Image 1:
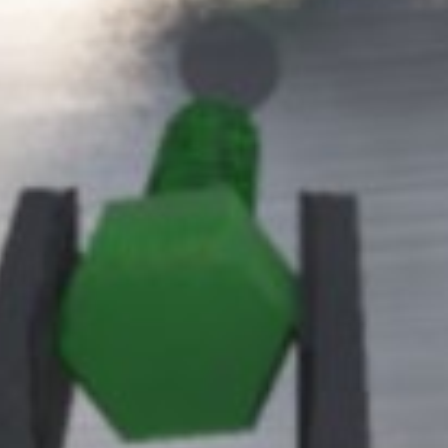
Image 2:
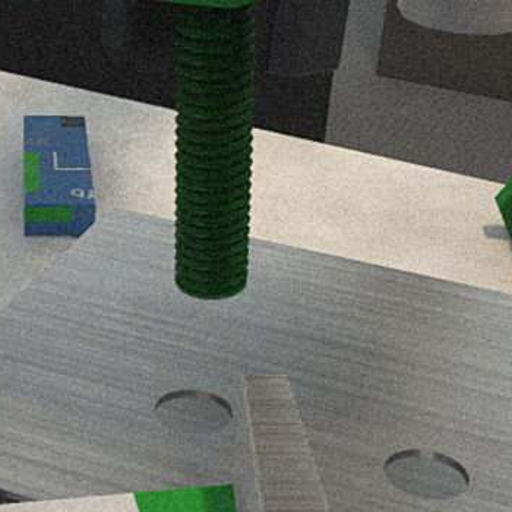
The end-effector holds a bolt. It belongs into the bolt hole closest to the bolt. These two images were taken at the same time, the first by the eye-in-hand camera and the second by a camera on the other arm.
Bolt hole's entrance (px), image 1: [229, 67]
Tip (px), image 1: [211, 145]
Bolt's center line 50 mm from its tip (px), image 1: [179, 308]
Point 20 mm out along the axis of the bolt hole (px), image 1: [214, 113]
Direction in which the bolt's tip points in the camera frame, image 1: [0.02, -0.14, 0.99]
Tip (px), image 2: [211, 283]
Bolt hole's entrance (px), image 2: [193, 411]
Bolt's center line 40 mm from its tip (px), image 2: [216, 39]
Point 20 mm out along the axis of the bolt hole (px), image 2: [201, 309]
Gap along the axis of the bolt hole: 23.5 mm
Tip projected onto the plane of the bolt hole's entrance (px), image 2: [200, 403]
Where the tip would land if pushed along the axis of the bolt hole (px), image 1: [229, 88]
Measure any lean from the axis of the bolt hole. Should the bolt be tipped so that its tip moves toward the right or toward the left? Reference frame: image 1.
Its tip should move toward the right.
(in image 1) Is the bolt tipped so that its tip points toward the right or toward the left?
Its tip points toward the left.
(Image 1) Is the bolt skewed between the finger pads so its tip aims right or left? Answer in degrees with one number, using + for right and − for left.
0.0
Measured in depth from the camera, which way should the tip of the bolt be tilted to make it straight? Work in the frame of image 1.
Toward the camera
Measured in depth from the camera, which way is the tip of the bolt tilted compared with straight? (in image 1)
Away from the camera
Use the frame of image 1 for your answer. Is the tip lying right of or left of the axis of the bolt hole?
Right
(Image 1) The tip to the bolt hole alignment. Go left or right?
Left
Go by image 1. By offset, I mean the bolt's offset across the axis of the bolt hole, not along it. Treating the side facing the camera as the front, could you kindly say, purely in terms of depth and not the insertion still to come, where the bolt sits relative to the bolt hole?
Behind it
